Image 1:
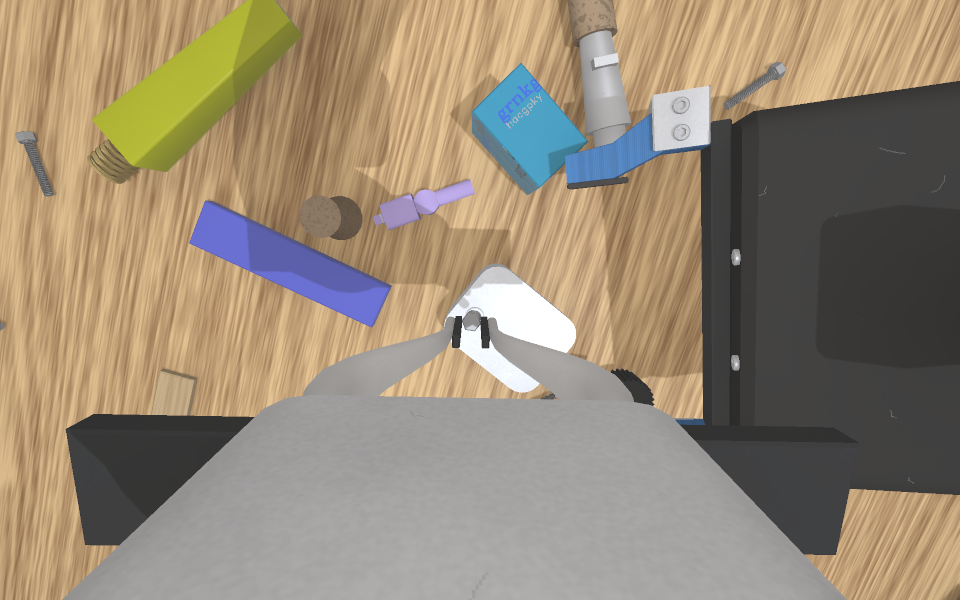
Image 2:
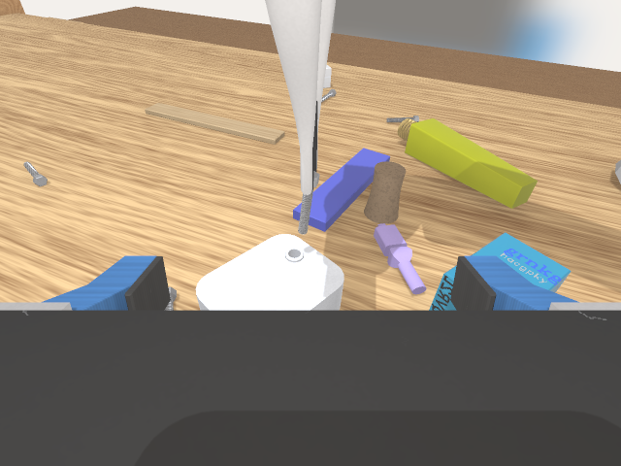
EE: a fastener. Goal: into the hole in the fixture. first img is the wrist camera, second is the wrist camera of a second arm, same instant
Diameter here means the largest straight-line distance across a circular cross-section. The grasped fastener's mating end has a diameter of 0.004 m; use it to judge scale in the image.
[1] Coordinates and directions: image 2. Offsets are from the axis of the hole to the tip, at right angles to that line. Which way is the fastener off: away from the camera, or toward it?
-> away
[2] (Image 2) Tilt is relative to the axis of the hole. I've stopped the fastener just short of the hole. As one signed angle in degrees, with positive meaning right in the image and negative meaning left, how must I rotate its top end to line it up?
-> -5°
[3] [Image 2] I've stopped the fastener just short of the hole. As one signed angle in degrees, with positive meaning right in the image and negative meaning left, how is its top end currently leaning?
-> 5°
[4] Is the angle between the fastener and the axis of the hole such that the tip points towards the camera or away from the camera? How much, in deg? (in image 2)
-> 0°
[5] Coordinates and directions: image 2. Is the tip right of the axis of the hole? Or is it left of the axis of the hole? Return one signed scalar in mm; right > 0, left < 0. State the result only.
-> 3
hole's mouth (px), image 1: (475, 316)
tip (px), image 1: (472, 314)
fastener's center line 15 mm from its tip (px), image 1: (471, 318)
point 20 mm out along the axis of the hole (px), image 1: (474, 325)
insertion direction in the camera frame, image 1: [-0.01, -0.17, 0.98]
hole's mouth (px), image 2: (294, 253)
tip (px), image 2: (302, 231)
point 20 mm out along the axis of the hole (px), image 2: (294, 217)
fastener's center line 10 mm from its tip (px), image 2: (305, 212)
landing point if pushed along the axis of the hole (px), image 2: (302, 252)
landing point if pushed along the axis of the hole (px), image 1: (472, 309)
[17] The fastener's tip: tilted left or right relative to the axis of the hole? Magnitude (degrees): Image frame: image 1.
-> 0°
